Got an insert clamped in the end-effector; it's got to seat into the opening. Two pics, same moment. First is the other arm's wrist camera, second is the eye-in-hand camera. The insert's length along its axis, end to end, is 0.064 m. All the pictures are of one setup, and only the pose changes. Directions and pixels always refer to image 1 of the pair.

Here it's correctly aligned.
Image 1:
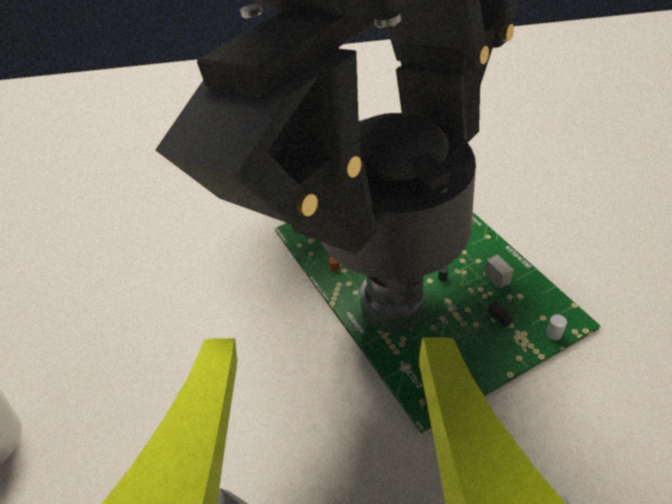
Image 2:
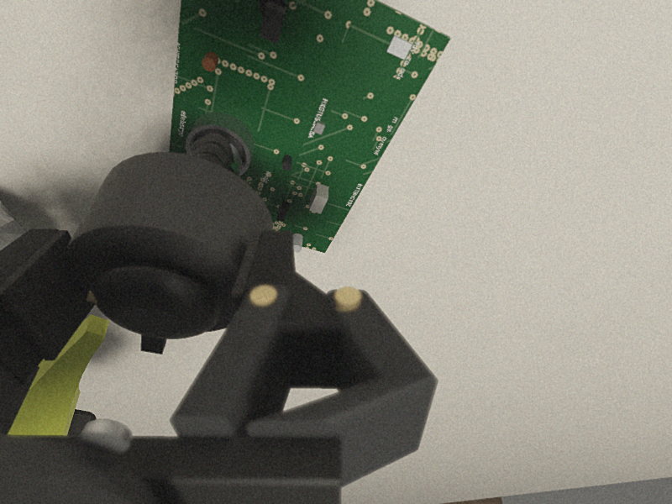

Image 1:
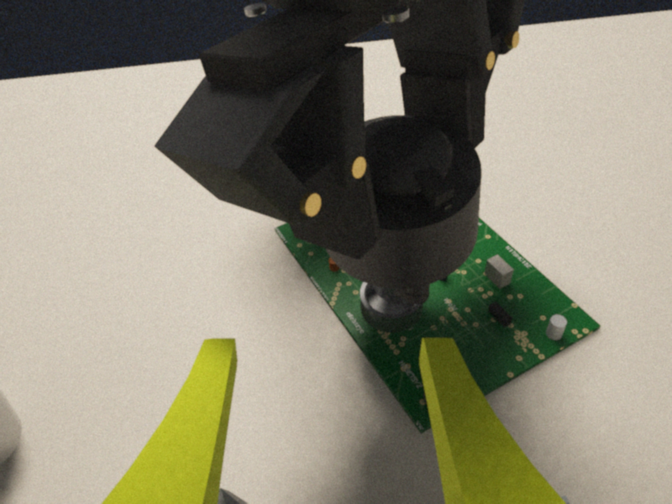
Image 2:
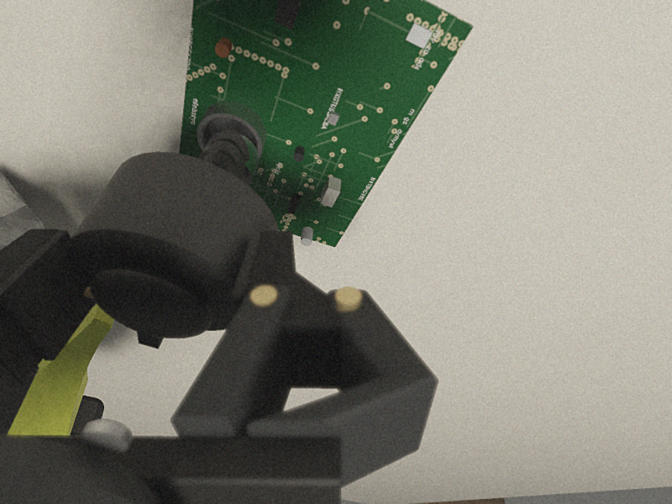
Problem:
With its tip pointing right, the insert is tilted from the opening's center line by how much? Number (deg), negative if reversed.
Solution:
1
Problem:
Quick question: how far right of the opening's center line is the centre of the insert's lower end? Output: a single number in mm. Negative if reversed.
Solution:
2.3
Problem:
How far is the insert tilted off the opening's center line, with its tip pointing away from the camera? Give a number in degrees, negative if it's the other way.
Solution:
6
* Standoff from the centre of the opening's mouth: 3.5 mm

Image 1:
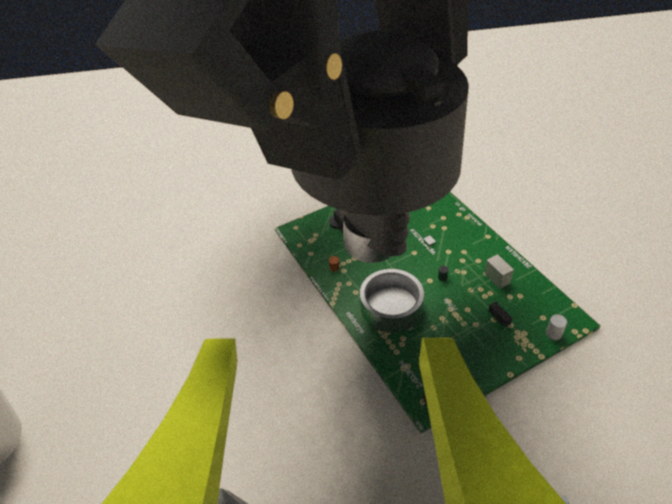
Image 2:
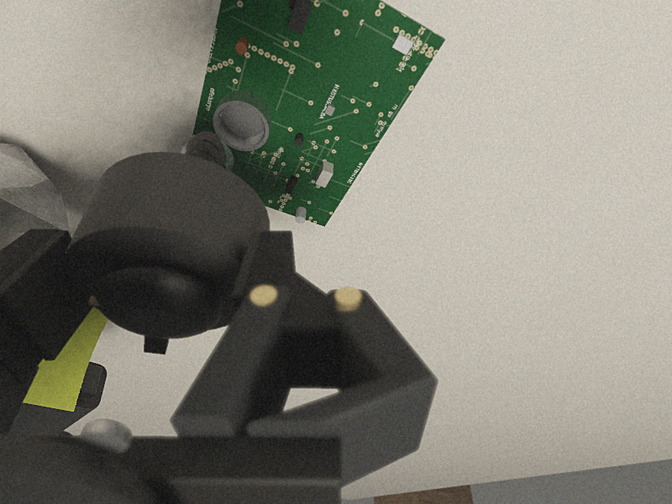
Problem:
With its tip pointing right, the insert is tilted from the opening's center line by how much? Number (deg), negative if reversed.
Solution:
-2
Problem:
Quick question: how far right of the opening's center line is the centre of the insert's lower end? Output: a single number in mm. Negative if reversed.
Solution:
-6.8
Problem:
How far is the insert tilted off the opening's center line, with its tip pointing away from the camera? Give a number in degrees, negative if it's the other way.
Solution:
-2
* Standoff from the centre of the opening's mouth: 26.4 mm

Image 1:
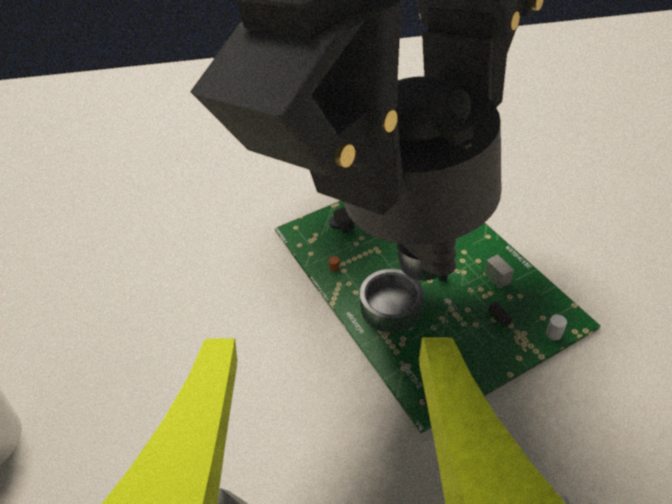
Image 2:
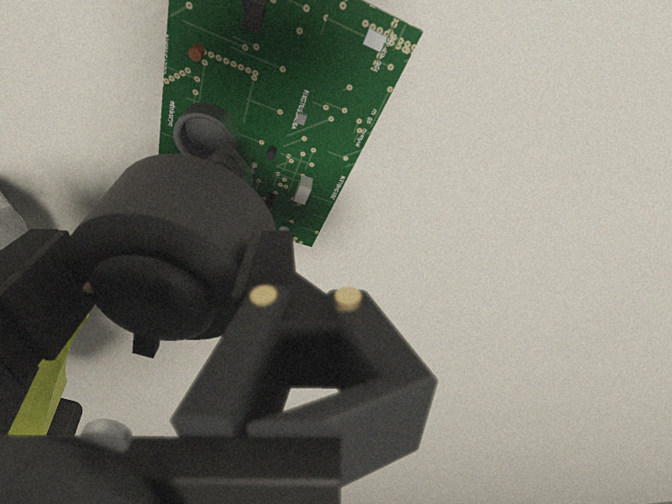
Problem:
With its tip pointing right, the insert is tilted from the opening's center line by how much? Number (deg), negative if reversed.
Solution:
5
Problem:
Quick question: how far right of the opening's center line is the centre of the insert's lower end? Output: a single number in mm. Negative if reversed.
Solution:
10.5
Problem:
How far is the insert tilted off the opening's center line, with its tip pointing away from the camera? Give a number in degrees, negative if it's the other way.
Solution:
-1
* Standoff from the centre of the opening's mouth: 10.4 mm
